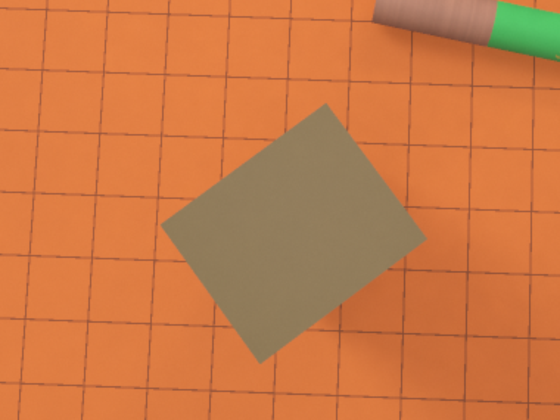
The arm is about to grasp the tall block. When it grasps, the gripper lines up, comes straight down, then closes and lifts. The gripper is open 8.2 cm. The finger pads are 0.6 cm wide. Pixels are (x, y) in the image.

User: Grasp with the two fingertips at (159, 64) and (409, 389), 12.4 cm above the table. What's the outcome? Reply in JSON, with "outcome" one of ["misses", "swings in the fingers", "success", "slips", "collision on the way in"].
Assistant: {"outcome": "misses"}
